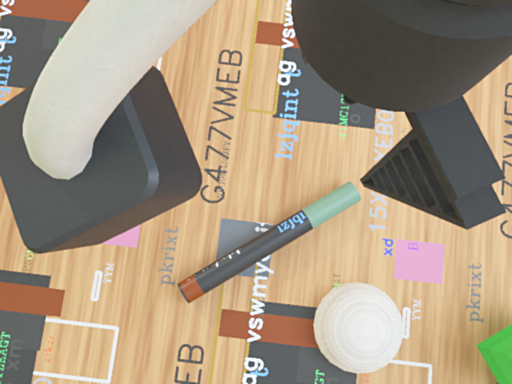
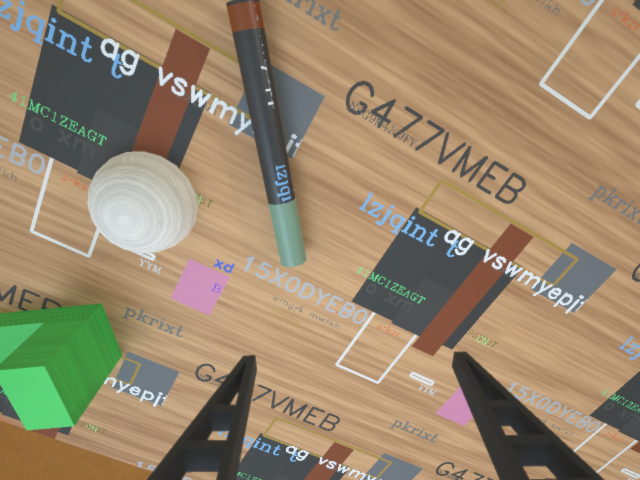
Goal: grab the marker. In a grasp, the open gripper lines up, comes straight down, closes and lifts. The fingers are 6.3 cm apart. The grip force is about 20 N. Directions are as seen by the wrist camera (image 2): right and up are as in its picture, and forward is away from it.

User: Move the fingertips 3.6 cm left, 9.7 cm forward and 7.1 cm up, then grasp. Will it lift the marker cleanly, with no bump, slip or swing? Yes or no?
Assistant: Yes

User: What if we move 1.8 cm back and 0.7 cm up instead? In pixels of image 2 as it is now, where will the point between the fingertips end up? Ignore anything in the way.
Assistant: (360, 355)

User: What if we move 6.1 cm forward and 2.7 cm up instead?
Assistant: (343, 265)

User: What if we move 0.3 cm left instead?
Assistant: (344, 360)

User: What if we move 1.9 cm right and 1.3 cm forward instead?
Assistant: (404, 349)
